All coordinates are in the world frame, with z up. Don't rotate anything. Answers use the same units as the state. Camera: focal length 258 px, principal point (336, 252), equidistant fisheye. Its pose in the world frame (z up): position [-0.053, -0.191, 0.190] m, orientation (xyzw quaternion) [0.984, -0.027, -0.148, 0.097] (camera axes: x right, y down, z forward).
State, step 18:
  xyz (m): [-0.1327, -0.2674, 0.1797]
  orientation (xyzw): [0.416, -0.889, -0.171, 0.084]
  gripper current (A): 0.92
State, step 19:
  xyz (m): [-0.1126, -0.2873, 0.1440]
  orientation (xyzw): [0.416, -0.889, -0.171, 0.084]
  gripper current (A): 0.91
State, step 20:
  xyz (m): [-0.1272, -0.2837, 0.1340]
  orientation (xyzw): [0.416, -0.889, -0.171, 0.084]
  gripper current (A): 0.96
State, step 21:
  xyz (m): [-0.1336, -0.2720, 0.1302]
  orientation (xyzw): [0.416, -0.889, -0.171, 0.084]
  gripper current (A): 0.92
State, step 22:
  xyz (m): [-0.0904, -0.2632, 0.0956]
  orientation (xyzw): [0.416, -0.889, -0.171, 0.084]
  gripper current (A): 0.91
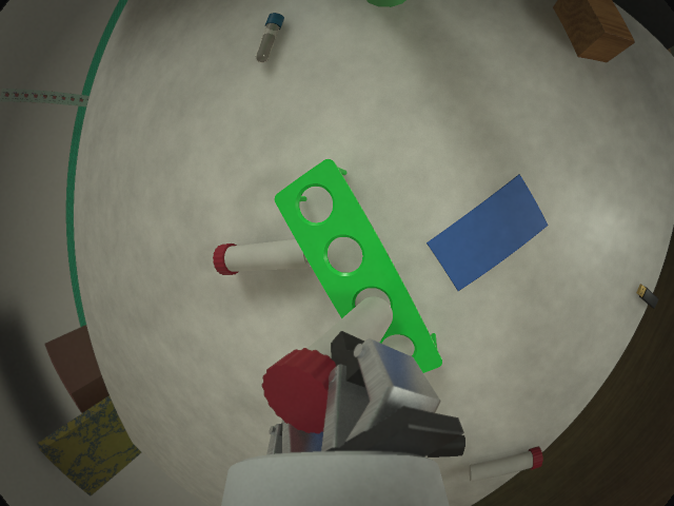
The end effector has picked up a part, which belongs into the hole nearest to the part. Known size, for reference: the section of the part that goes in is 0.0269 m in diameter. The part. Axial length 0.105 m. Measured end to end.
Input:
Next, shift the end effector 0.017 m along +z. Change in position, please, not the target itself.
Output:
[0.0000, 0.0000, 0.0170]

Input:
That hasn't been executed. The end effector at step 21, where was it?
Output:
[-0.1336, -0.2720, 0.1302]
